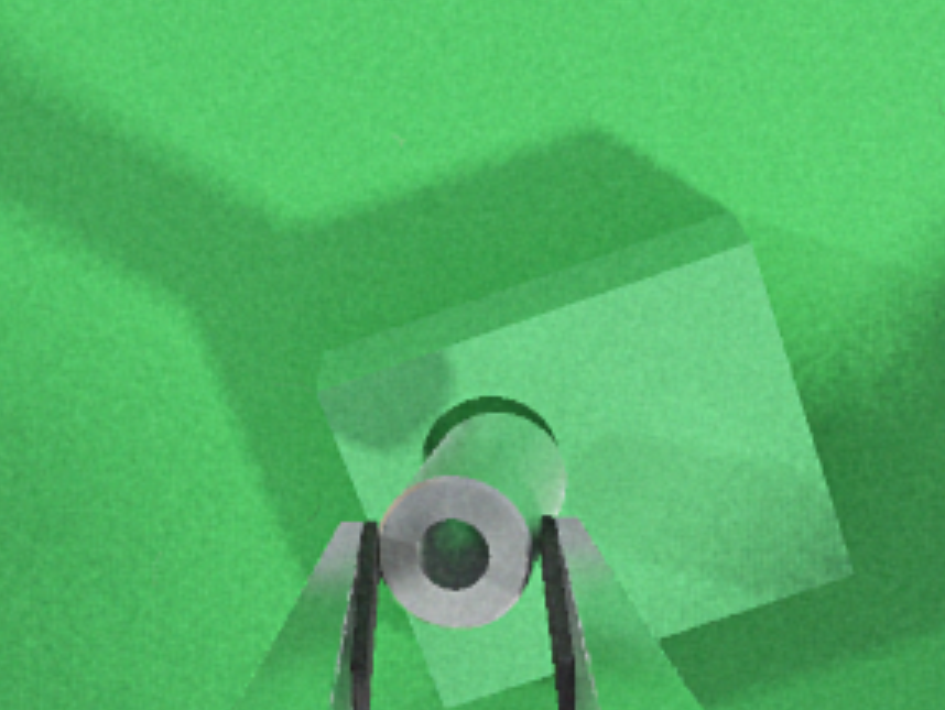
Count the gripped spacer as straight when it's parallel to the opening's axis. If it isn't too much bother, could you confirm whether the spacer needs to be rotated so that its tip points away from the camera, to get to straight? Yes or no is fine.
No
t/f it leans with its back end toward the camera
true
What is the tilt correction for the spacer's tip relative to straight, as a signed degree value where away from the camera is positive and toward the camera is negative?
-9°
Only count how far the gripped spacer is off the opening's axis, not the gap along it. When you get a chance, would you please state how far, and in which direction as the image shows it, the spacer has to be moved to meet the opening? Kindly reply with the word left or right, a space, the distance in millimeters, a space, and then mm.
left 0.7 mm
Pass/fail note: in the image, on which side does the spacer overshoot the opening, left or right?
Right
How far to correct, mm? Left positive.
0.7 mm
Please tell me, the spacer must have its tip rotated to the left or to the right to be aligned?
To the left.
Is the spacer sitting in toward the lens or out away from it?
in
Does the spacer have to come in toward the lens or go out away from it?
out
